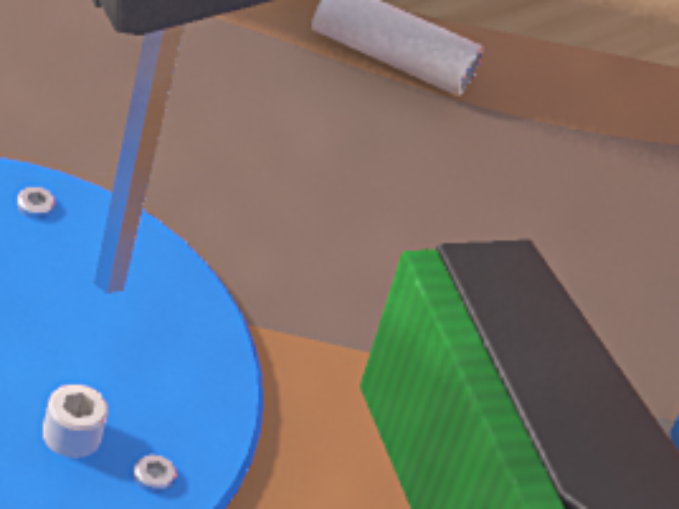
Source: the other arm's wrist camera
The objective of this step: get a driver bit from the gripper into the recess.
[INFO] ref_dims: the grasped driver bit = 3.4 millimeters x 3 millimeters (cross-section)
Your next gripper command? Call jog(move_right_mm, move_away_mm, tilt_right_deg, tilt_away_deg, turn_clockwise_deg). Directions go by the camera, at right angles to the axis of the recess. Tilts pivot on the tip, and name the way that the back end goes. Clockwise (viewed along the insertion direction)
jog(0.0, 0.6, 1, 11, 0)

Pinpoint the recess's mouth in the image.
(79, 405)

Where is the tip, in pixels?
(110, 281)

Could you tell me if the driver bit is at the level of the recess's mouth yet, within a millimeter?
no

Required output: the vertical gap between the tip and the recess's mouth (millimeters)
20.4 mm

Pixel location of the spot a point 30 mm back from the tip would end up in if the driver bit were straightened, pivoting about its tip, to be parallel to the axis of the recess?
(167, 51)

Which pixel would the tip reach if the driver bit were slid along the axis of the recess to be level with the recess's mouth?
(78, 409)

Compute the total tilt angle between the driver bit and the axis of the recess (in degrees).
11°
